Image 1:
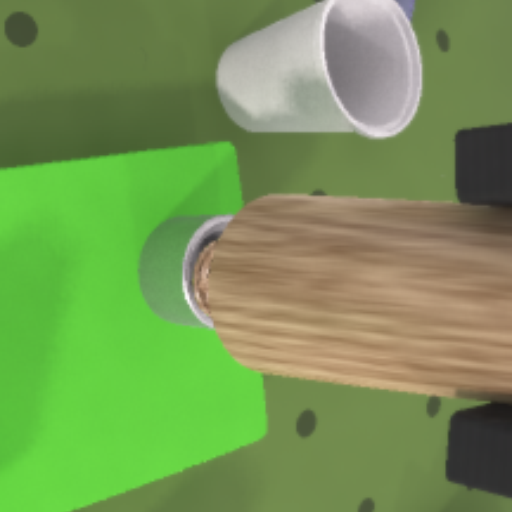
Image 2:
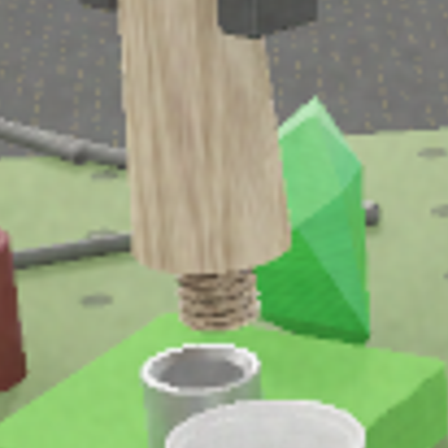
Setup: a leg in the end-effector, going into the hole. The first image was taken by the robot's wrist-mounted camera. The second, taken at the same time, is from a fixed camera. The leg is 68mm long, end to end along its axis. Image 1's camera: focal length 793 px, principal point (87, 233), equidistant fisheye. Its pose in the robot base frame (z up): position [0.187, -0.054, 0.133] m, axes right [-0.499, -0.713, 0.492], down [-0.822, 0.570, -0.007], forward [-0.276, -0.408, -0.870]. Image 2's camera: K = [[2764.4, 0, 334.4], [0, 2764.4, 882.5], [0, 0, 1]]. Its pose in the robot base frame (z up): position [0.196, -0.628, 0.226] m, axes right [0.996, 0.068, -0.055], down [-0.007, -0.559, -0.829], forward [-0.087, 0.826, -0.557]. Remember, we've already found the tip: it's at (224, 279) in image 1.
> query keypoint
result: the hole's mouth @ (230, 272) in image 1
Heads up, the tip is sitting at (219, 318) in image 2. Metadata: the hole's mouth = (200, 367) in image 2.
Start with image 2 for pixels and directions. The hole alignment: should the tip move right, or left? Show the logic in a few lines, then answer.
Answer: Tip at (219, 318), hole at (200, 367)
Gap along the axis ≈ 7.2 mm
Pushed straight in, it lands at (222, 353)
Its miss has a component of 23.5 px right
Scale that way ≈ 5.14 px/mm
Offset = 23.5 / 5.14 = 4.6 mm
So: Left
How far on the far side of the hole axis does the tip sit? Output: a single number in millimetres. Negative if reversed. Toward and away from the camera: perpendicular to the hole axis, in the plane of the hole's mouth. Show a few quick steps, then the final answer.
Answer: Image 2: tip at (219, 318), hole at (200, 367)
Image 1: tip at (224, 279), hole at (230, 272)
Let g be the gap along the axis, d the offset away from image 2's camera, and s the offset to the right in image 2
s ≈ 4.6 mm
In image 2 it looks 9.0 mm out along the axis: 0.92 g + 0.39 d = 9.0
In image 1 it looks -1.1 mm out along the axis: 0.64 g - 0.53 d - 0.56 s = -1.1
Solving: g = 7.3 mm, d = 6.0 mm
So: 6.0
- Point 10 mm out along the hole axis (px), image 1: (264, 274)
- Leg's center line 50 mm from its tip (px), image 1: (451, 299)
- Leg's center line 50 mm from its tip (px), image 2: (194, 60)
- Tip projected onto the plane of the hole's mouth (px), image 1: (200, 277)
